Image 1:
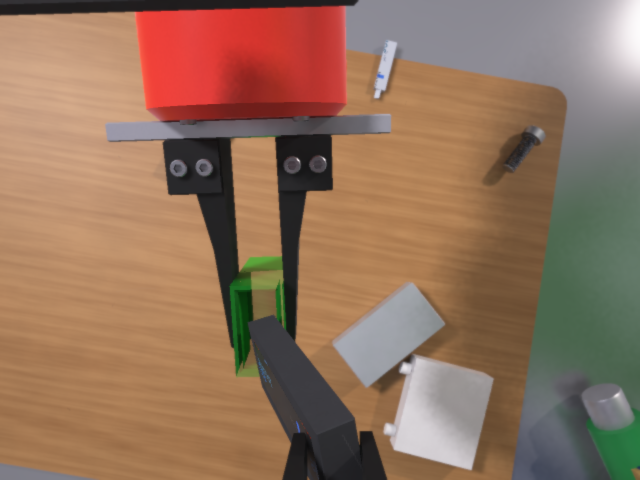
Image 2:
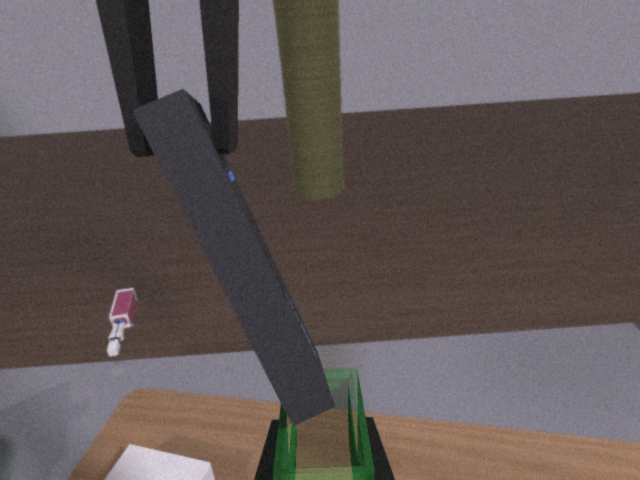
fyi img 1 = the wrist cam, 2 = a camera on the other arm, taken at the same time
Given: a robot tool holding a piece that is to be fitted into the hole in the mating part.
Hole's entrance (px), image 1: x=258, y=332
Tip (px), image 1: x=267, y=350
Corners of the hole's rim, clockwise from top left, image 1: x=237, y=293, x=275, y=292, x=278, y=369, x=242, y=370
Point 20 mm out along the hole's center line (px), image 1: x=249, y=358
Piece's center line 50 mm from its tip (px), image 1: x=322, y=439
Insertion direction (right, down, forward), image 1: [0.01, -0.19, 0.98]
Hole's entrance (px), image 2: x=322, y=412
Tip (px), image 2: x=307, y=385
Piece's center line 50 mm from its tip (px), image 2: x=201, y=168
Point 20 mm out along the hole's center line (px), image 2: x=319, y=322
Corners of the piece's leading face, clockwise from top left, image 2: x=284, y=368, x=318, y=353, x=335, y=407, x=293, y=427
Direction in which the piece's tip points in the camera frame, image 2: [0.39, 0.89, 0.23]
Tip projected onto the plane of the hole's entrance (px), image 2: x=307, y=396
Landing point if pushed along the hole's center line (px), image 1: x=268, y=347
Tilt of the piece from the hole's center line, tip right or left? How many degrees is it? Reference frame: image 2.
Right, 22°
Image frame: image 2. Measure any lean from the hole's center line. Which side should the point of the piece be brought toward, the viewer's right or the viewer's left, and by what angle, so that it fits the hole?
The viewer's left, 22°
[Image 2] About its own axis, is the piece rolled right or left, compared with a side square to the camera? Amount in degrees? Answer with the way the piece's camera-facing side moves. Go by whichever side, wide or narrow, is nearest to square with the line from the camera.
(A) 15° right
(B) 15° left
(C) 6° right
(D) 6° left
D
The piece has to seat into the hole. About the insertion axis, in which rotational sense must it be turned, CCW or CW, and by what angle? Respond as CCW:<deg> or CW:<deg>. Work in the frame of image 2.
CW:8
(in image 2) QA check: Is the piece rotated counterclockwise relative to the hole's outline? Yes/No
Yes
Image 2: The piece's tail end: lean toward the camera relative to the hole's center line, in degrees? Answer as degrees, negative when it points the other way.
-2
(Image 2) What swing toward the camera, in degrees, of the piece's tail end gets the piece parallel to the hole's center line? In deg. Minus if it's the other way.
2
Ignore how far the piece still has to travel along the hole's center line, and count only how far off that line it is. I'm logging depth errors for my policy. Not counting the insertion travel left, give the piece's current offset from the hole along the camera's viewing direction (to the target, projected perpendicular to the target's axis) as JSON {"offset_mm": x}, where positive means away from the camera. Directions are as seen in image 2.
{"offset_mm": 6}
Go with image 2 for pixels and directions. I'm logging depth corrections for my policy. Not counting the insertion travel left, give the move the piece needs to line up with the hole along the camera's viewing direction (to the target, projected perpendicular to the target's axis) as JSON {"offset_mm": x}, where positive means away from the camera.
{"offset_mm": -6}
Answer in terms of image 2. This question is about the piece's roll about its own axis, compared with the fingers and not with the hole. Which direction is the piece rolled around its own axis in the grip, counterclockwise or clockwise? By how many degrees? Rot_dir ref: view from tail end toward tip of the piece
Counterclockwise, 8°
